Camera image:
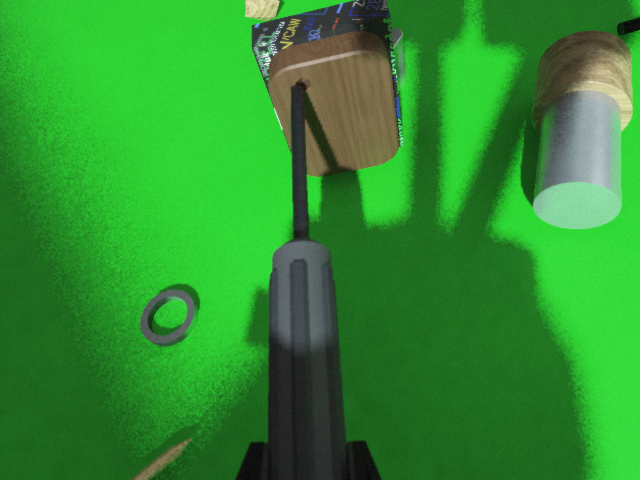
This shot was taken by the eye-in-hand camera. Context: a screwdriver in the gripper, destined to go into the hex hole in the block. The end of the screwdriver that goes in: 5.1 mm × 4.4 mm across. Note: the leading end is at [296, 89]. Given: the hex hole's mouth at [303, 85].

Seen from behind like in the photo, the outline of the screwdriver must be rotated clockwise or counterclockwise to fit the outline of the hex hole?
counterclockwise
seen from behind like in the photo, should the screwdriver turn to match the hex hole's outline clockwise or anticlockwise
anticlockwise
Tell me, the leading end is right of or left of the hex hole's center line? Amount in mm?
Left, 2.7 mm
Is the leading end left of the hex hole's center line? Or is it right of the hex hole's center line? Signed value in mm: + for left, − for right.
2.7
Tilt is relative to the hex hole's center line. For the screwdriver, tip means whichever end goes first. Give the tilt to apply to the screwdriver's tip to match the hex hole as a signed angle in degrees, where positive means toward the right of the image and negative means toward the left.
-2°
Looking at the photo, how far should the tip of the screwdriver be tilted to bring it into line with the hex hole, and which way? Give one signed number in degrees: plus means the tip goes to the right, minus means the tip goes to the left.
-2°
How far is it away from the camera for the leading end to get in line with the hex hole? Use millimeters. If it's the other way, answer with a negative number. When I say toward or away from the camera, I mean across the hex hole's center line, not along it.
0.7
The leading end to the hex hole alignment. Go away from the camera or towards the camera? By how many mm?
Away, 0.7 mm
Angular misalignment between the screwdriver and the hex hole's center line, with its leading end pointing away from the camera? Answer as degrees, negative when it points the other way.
-1
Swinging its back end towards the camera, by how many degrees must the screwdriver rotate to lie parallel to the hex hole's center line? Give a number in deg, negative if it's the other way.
1
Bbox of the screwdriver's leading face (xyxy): [290, 84, 302, 94]
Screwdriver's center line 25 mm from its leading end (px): [298, 138]
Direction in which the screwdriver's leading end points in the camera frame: [-0.05, -0.84, 0.54]
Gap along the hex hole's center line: 2.6 mm
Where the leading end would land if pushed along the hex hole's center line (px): [296, 84]
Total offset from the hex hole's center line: 2.8 mm
